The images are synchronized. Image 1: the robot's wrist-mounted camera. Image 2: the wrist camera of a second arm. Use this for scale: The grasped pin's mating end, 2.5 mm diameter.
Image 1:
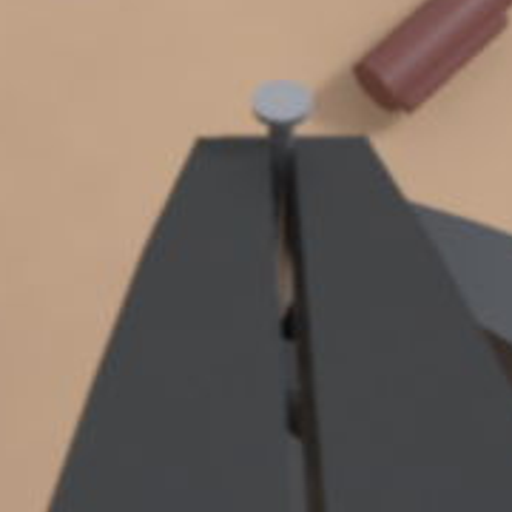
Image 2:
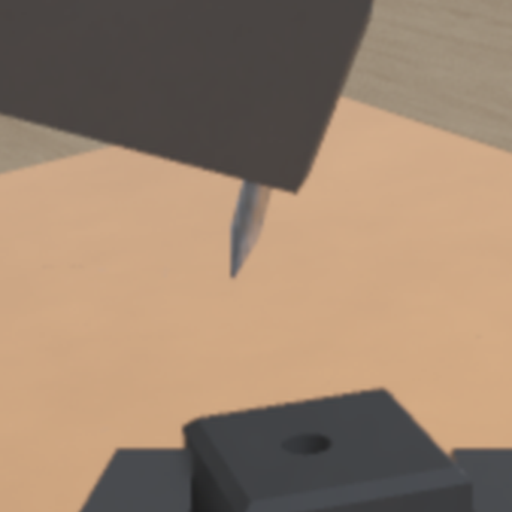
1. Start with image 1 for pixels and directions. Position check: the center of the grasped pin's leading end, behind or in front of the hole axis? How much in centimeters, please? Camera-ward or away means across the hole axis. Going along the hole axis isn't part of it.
In front, 0.5 cm

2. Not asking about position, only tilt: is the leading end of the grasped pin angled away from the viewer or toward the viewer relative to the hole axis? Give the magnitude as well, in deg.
Toward, 21.1°

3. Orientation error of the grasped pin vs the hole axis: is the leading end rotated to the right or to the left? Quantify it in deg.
Right, 3.0°
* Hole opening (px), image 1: [291, 323]
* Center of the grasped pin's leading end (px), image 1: [279, 319]
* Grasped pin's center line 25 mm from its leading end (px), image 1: [281, 139]
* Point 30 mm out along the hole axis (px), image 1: [301, 215]
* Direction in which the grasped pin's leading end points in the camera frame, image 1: [0.04, 0.76, 0.65]
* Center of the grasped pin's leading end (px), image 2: [232, 278]
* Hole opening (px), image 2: [307, 444]
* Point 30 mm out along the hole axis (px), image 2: [290, 95]
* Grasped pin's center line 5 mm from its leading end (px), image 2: [248, 218]
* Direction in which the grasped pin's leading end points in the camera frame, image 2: [-0.26, 0.95, 0.16]
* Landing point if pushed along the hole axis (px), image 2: [243, 452]
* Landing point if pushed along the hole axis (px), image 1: [275, 368]

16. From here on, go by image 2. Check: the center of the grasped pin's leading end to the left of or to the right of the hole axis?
Left

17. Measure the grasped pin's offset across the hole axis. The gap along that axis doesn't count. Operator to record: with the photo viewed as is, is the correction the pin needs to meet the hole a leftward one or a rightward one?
Rightward
